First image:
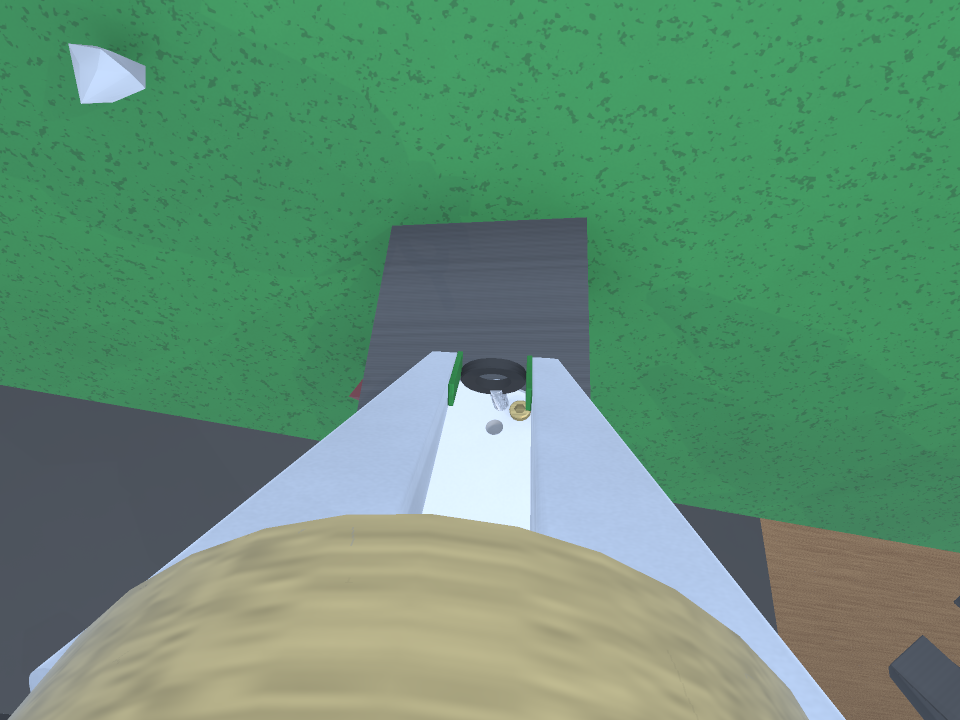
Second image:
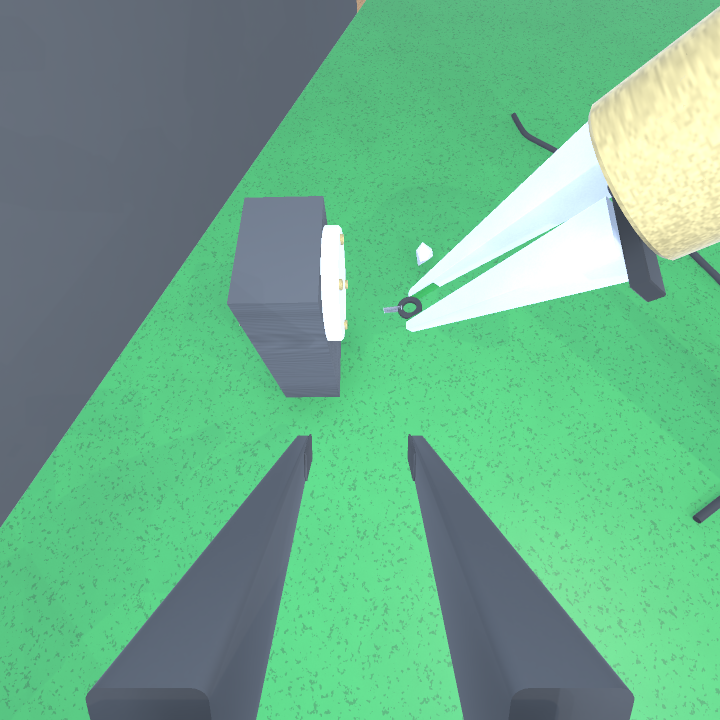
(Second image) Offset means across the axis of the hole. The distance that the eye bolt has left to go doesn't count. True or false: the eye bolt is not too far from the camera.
True

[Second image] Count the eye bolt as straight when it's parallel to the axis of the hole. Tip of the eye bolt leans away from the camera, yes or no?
Yes

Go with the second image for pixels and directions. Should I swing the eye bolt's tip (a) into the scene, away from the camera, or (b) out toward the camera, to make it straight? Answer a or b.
b

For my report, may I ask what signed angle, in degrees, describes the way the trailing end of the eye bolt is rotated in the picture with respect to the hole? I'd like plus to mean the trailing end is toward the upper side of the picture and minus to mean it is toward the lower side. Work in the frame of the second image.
+5°

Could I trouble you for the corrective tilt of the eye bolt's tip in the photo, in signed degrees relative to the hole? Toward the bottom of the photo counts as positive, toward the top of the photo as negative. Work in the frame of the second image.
-5°
